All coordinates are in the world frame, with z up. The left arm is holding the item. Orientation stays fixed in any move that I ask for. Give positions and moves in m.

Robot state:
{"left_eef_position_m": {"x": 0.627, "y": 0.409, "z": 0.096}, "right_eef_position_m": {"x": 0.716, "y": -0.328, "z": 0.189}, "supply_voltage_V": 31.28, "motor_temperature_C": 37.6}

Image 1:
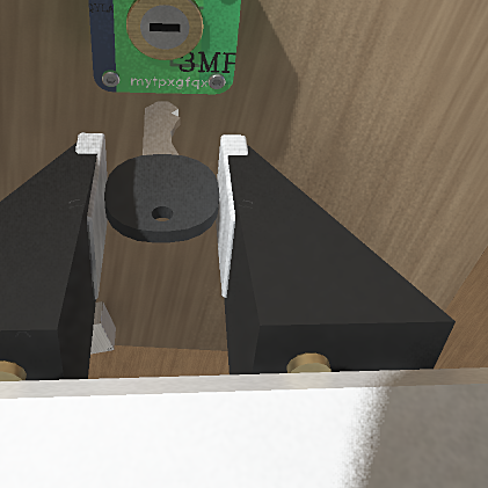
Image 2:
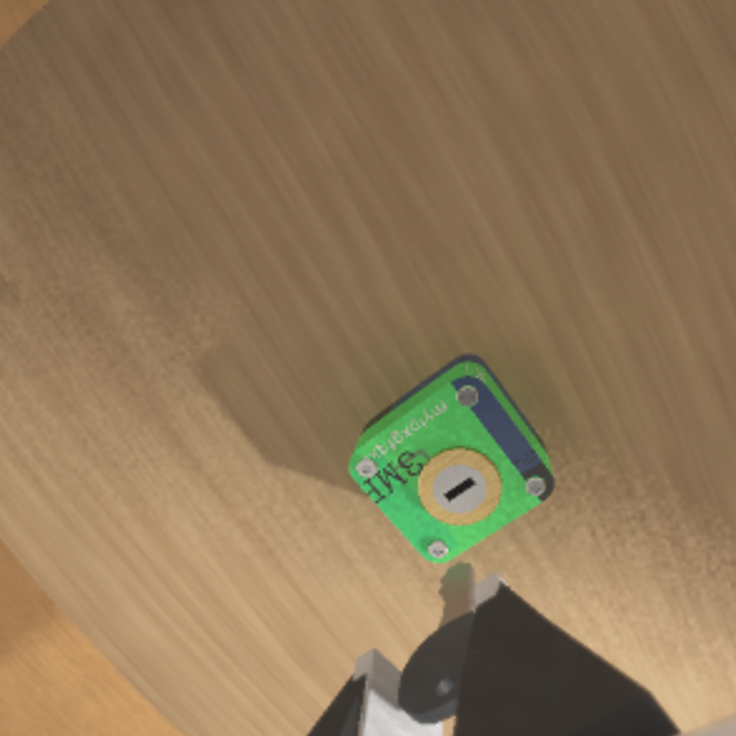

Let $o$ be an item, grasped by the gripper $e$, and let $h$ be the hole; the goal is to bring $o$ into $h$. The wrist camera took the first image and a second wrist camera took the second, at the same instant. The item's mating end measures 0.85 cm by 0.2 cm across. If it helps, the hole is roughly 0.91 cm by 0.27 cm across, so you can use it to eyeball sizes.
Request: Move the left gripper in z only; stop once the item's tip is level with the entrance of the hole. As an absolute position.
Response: {"x": 0.627, "y": 0.409, "z": 0.055}
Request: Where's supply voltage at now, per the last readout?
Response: 31.28 V
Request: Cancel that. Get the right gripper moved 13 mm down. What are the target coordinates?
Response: {"x": 0.716, "y": -0.328, "z": 0.176}
